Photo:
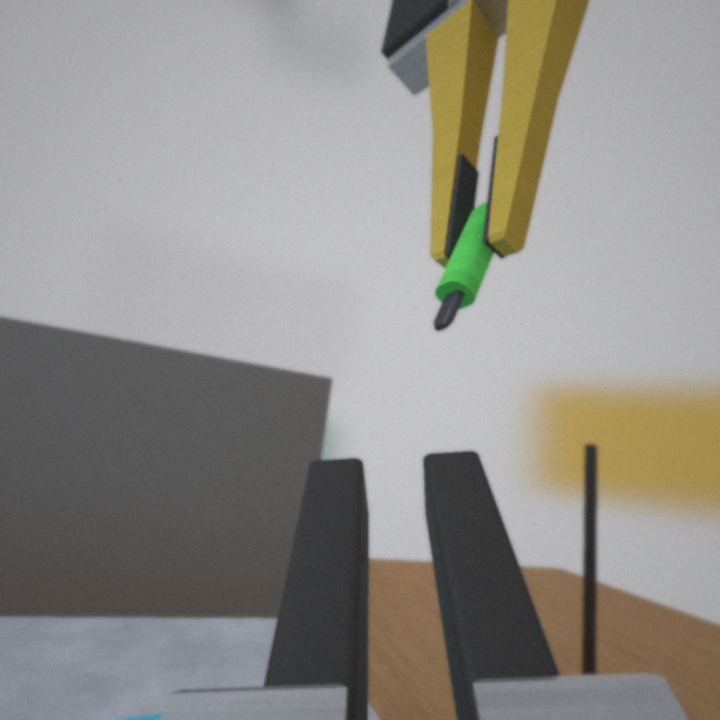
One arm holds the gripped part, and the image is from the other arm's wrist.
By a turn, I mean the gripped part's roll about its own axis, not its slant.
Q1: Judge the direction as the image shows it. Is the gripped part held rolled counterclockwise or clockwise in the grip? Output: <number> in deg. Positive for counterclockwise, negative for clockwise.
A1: +12
